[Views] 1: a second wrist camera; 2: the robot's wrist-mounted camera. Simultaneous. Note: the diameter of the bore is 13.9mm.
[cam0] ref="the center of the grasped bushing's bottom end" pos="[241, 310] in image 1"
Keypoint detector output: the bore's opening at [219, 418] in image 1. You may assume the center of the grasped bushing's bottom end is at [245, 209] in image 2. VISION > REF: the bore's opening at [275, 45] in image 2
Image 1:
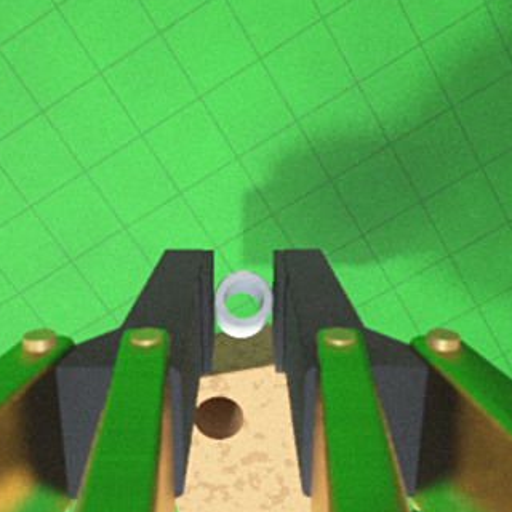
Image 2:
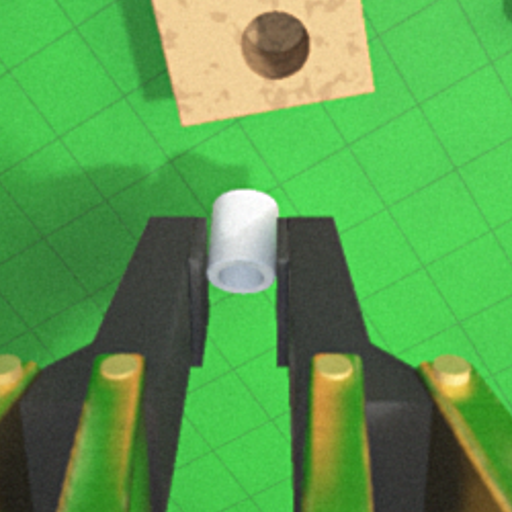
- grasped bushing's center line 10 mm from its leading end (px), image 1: [242, 303]
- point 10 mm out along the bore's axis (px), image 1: [217, 439]
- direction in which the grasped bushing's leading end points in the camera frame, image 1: [-0.06, 0.24, 0.97]
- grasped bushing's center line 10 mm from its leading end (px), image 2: [242, 250]
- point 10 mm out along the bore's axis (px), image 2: [276, 56]
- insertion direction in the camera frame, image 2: [0.00, -0.33, 0.94]
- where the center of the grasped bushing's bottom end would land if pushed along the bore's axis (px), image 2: [246, 202]
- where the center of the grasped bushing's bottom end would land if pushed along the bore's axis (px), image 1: [241, 304]
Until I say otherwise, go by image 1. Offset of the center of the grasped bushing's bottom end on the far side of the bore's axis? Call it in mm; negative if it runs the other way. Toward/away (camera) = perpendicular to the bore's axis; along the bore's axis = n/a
-33.8
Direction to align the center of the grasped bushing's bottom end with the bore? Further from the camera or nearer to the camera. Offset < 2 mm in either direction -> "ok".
further
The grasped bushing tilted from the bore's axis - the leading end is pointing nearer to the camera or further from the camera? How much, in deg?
32° further
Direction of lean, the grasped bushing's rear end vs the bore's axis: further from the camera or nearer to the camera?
nearer
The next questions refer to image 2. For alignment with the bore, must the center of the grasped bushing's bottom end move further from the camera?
no
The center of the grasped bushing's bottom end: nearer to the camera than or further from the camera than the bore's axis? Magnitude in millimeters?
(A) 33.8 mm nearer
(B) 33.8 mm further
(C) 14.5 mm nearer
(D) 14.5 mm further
B
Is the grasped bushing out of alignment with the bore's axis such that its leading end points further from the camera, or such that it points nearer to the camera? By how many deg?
32° nearer
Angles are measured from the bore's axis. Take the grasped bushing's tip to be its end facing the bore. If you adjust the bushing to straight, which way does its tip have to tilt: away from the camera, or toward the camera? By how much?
Away from the camera, 32 degrees
